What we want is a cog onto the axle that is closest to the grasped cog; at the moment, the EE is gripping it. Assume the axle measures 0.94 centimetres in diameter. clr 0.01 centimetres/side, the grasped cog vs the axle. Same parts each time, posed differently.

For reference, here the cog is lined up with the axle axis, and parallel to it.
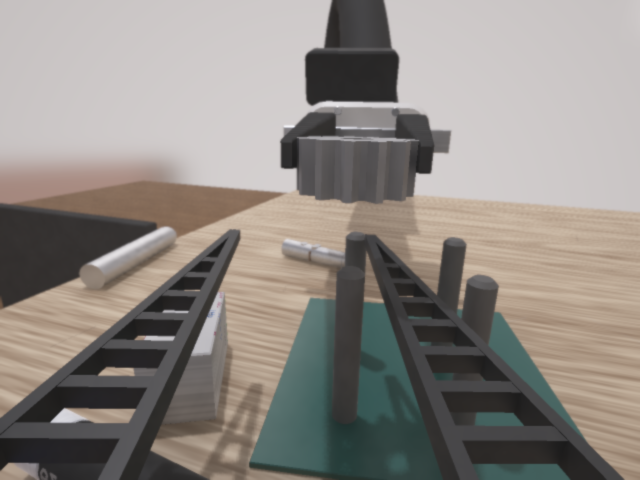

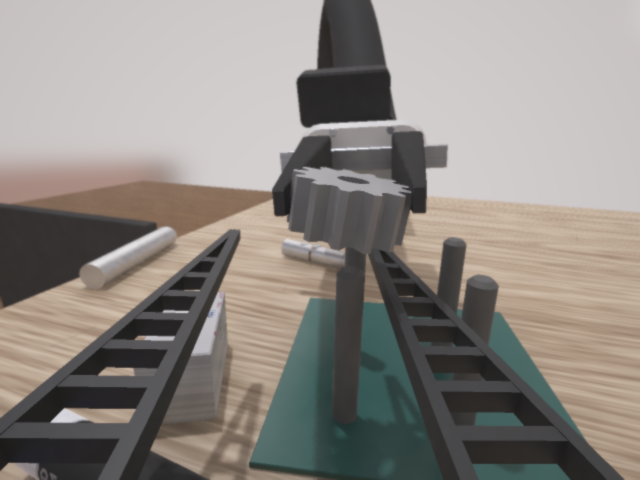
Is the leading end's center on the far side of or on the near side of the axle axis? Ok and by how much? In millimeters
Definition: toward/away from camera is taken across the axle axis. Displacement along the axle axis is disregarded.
near side, 4.1 mm
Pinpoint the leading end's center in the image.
x=344, y=230
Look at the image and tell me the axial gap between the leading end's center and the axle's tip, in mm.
14.1 mm

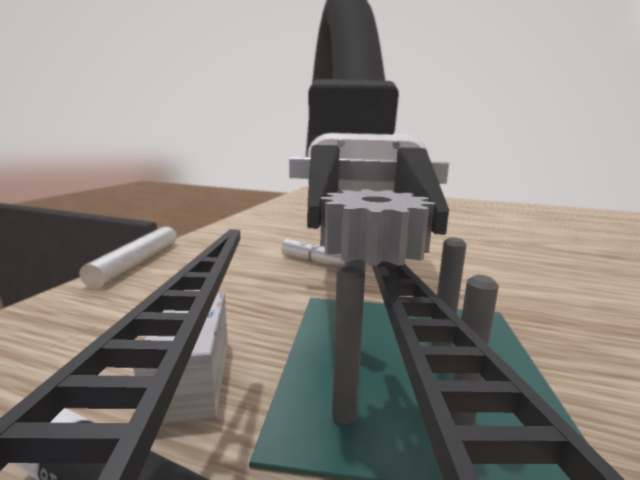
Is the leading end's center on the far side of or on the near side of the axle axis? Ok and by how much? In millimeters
far side, 4.6 mm
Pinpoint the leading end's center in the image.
x=373, y=246
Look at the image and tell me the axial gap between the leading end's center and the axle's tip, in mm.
6.9 mm

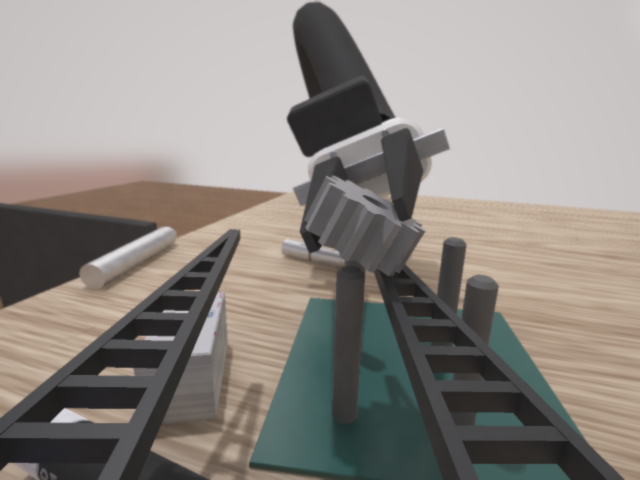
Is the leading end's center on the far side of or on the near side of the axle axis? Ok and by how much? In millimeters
far side, 3.3 mm
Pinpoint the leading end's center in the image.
x=352, y=243
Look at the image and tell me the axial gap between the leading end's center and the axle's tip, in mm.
7.6 mm

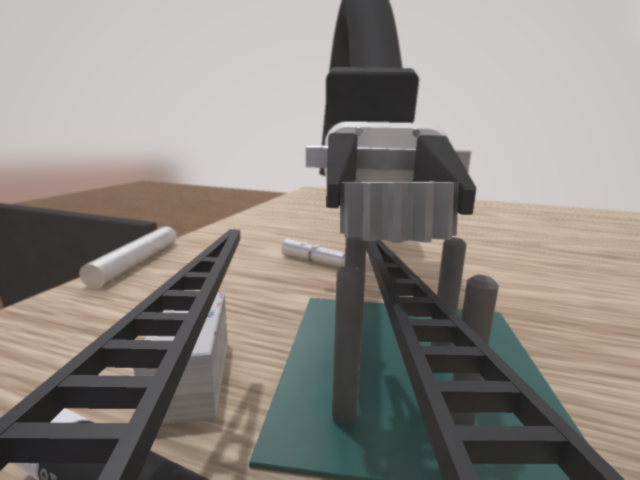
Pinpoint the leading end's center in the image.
x=396, y=233
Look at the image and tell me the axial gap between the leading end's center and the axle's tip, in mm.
13.0 mm

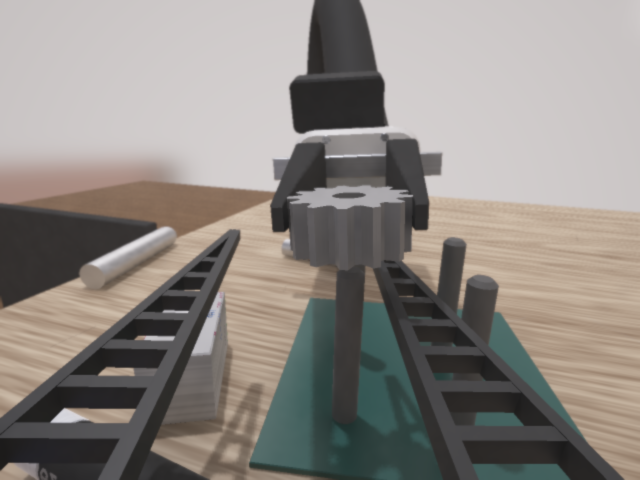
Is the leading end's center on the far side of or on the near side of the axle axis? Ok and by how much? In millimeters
near side, 8.2 mm
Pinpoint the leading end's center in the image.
x=350, y=247
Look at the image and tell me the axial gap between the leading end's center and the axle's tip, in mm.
10.2 mm

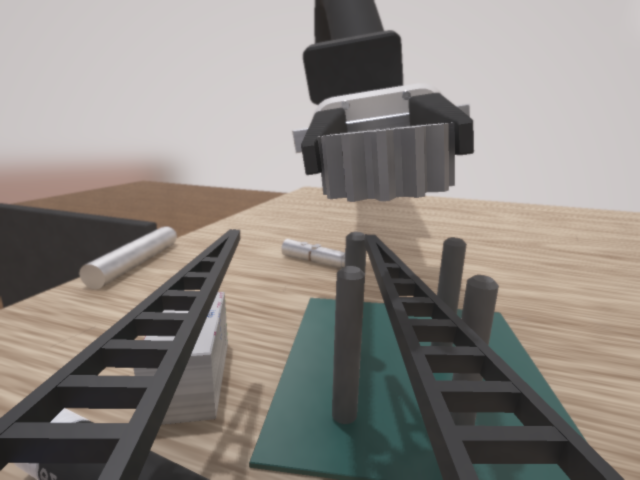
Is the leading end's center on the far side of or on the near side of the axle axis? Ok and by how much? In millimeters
near side, 9.6 mm
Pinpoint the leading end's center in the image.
x=387, y=188
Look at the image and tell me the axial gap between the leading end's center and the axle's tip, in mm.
28.4 mm

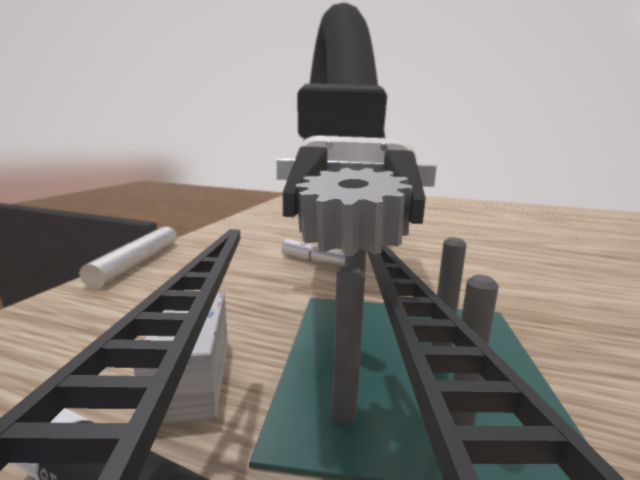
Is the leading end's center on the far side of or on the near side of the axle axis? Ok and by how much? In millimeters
far side, 4.4 mm
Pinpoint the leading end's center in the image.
x=353, y=229
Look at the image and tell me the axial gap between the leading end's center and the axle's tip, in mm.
12.2 mm
